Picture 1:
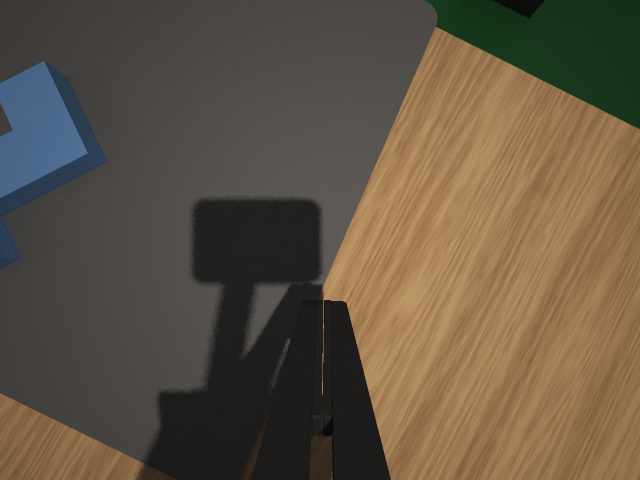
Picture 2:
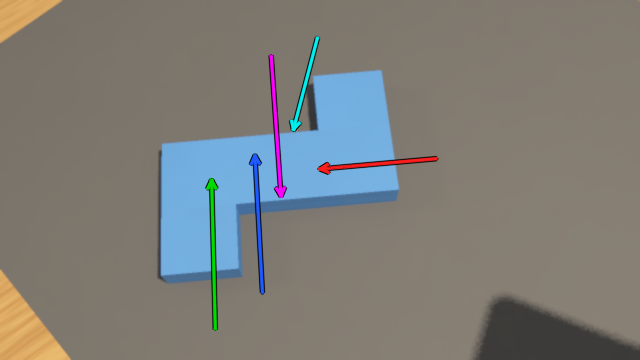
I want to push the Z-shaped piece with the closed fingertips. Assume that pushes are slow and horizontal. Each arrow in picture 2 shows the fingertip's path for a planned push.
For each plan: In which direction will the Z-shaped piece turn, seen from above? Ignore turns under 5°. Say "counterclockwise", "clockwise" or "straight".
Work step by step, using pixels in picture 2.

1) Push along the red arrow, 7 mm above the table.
Center of mass: [279, 172]
Path: [436, 158] to [320, 168]
The line of the push goes through the center of mass.
That leaves almost no lever to turn it.
Answer: straight
